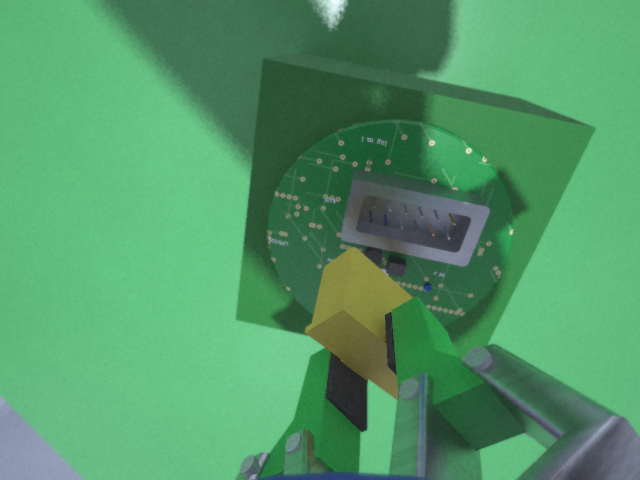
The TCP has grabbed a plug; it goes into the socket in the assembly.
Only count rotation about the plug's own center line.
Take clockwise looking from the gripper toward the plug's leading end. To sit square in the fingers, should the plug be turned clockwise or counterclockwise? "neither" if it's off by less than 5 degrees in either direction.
clockwise

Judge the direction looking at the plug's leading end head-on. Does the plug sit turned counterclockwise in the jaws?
no
